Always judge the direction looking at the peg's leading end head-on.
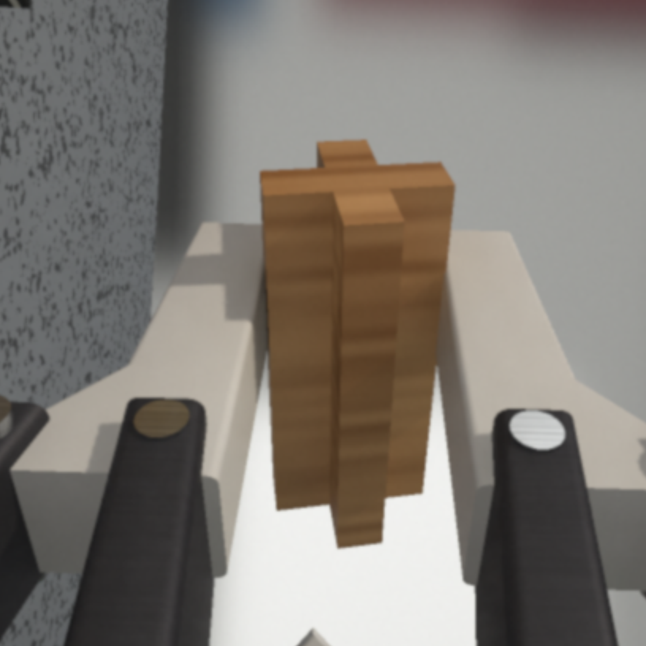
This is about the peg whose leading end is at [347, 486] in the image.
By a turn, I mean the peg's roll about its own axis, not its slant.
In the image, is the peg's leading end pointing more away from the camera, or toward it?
away
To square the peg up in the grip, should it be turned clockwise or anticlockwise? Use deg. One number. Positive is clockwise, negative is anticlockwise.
-11
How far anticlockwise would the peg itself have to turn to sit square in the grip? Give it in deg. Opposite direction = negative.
11
